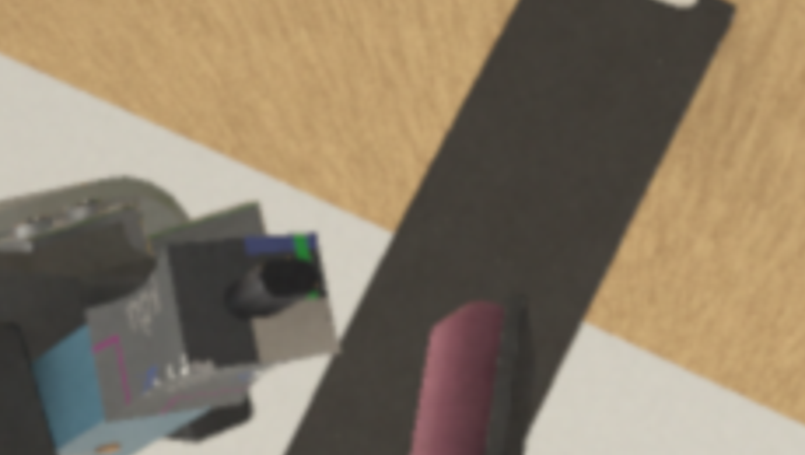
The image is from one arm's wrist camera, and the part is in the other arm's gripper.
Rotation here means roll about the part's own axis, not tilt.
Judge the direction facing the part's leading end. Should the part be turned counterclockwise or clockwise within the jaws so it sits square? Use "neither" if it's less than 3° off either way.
Counterclockwise
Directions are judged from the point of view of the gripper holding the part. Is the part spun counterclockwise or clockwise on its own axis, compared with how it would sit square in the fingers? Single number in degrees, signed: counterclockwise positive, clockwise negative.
+12
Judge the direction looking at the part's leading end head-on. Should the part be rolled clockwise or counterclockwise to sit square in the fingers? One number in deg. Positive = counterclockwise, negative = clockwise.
+12
